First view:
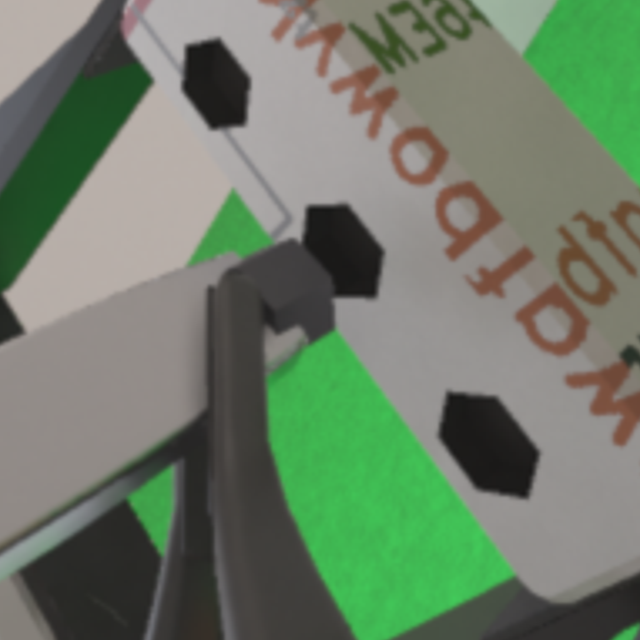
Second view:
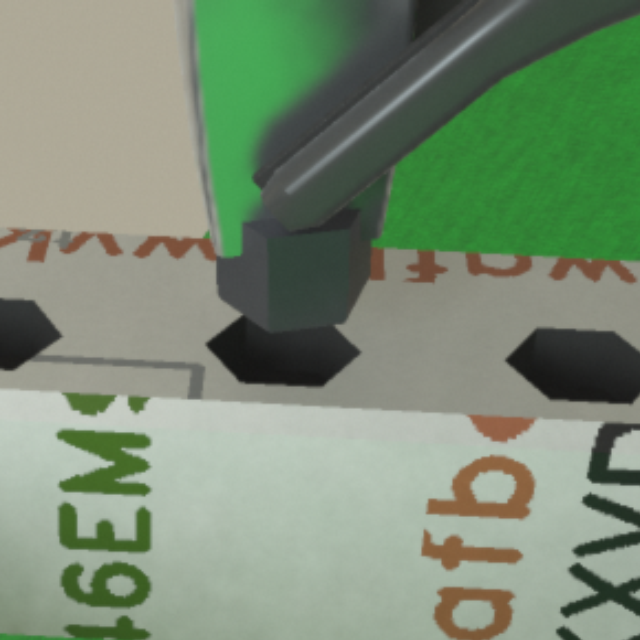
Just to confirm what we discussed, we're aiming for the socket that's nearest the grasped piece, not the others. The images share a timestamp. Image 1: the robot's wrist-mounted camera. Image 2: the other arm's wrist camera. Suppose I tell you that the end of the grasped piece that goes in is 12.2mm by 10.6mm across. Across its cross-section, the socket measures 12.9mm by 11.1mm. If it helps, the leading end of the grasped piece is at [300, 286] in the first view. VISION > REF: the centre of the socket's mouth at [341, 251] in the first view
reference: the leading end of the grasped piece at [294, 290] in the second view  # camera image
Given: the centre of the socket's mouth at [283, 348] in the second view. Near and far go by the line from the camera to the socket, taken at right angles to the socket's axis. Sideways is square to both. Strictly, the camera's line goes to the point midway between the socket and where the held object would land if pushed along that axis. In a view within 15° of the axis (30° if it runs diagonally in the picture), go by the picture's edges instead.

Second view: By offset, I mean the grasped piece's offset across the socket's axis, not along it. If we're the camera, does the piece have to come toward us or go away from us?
away from us

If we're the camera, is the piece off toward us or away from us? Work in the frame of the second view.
toward us

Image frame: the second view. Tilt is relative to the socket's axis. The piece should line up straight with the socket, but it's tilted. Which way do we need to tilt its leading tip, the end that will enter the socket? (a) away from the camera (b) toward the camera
b

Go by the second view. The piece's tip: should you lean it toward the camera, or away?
toward

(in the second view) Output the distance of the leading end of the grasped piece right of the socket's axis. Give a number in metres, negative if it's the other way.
0.001

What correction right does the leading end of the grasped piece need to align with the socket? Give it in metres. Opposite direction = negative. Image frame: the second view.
-0.001

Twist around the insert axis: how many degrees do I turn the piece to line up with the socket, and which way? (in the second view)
13°, clockwise

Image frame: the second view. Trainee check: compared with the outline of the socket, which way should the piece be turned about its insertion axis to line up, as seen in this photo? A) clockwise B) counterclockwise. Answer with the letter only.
A

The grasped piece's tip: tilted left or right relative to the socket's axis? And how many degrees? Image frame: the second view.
right, 3°

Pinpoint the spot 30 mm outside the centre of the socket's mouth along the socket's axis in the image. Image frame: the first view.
[148, 371]

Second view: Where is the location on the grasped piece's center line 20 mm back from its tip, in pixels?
[294, 55]

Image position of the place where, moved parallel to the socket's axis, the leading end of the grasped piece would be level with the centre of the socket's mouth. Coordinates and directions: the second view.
[289, 360]

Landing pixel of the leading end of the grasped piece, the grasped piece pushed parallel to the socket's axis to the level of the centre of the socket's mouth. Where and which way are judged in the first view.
[336, 263]

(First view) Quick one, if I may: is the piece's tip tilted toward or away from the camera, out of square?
Toward

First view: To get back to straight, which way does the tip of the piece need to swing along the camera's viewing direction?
Away from the camera
